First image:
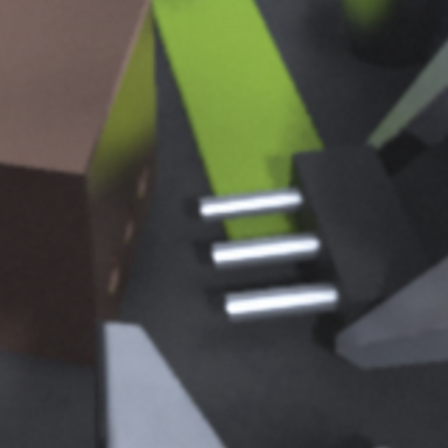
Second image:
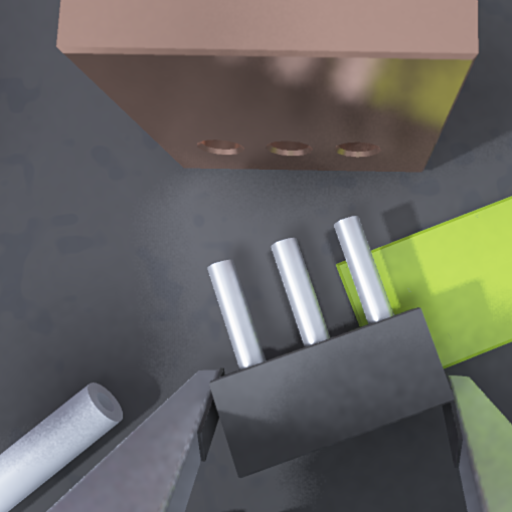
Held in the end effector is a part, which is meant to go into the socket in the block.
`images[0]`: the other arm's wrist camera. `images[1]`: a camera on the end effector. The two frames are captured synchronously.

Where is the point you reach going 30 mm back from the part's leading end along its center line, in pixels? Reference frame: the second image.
(338, 402)
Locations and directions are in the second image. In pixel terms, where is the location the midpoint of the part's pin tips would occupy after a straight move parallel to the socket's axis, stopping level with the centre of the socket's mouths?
(286, 157)
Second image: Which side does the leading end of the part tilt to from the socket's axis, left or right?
Left
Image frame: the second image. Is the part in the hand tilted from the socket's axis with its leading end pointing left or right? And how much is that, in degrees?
Left, 20 degrees
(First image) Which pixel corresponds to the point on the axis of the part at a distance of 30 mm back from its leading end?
(373, 238)
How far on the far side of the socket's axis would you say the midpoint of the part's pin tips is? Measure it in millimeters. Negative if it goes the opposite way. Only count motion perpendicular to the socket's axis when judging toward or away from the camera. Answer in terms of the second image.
5.2
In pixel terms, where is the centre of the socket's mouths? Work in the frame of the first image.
(129, 221)
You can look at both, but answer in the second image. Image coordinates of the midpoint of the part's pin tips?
(283, 242)
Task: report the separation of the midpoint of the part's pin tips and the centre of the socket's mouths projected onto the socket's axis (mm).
15.9 mm
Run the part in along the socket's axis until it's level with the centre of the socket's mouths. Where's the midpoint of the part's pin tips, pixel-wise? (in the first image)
(129, 244)
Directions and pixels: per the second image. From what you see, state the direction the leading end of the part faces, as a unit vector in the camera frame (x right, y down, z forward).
[-0.33, -0.94, 0.12]
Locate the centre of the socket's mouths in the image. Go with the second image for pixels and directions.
(289, 148)
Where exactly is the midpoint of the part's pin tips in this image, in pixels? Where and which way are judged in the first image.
(213, 257)
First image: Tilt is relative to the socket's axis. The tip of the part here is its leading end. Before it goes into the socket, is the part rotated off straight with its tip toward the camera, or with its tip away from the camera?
It's rotated with its tip toward the camera.
